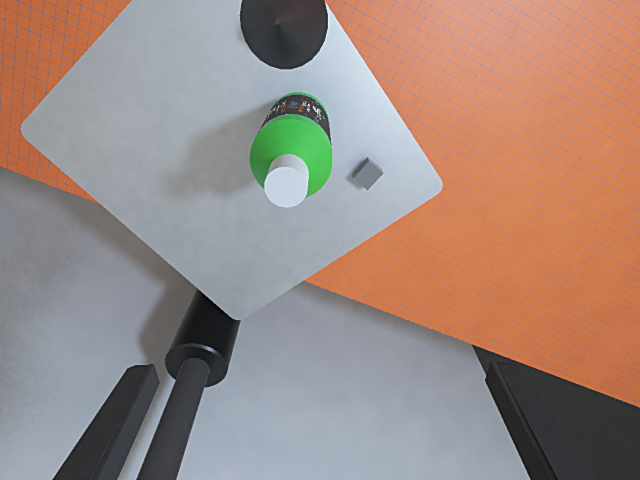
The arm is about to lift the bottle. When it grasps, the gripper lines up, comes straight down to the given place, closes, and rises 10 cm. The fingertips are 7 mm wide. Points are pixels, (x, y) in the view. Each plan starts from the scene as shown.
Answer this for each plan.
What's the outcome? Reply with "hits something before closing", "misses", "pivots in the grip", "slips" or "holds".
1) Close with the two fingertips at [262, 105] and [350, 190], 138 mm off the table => slips
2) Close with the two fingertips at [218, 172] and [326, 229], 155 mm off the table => misses
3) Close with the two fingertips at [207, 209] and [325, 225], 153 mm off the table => misses
